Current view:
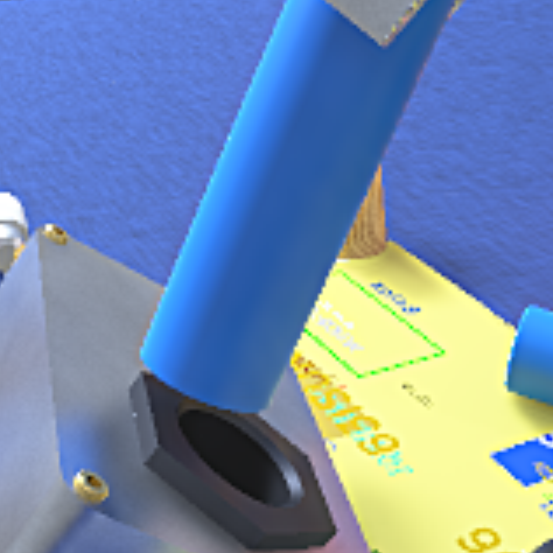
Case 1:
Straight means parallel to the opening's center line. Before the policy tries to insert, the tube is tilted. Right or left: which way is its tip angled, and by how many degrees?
Right, 14.1 degrees
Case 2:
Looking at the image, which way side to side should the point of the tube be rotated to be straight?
Left
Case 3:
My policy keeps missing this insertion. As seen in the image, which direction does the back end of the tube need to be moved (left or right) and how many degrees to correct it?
Right, 14.1 degrees
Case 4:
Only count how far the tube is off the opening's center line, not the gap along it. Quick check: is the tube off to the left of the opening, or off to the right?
It's off to the left.
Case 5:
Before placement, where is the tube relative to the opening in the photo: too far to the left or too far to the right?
It's too far to the left.
